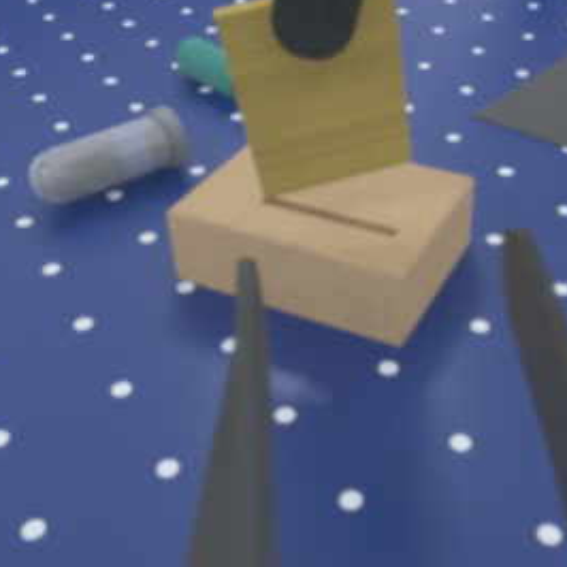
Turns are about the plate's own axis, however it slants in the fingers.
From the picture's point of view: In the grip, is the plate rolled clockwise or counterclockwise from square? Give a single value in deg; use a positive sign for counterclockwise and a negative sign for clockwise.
+10

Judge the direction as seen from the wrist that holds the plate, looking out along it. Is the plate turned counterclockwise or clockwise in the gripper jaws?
counterclockwise

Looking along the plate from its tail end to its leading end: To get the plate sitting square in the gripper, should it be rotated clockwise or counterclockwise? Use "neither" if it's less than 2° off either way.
clockwise
